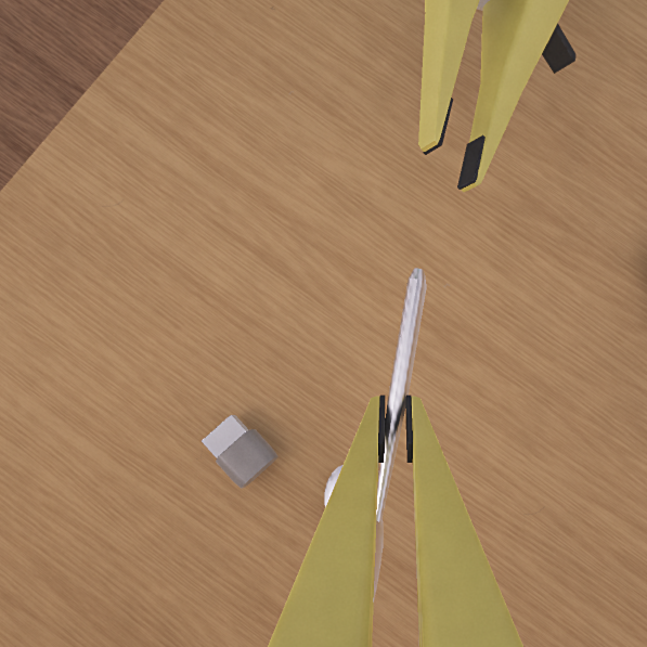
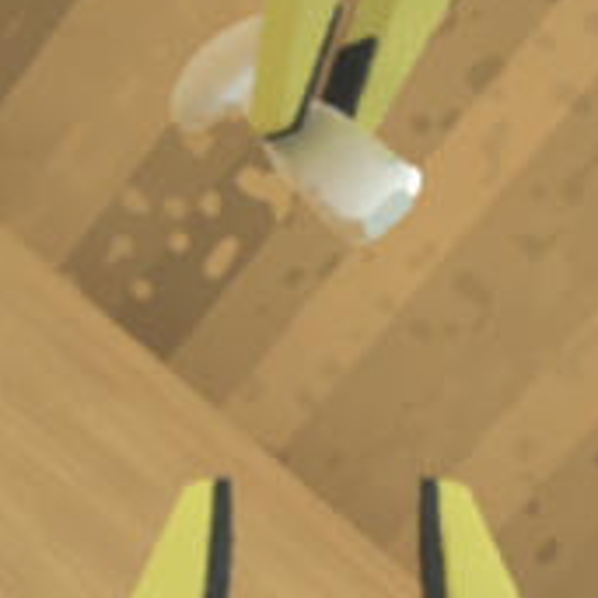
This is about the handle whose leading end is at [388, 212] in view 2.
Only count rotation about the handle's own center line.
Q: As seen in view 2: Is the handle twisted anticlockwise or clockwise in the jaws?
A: Clockwise

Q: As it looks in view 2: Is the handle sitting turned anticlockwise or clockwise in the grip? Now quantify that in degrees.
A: 10 degrees clockwise

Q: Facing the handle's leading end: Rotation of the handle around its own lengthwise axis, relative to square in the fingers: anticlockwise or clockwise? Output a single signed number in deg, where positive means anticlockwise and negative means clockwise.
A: -10

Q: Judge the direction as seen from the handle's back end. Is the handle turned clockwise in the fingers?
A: No
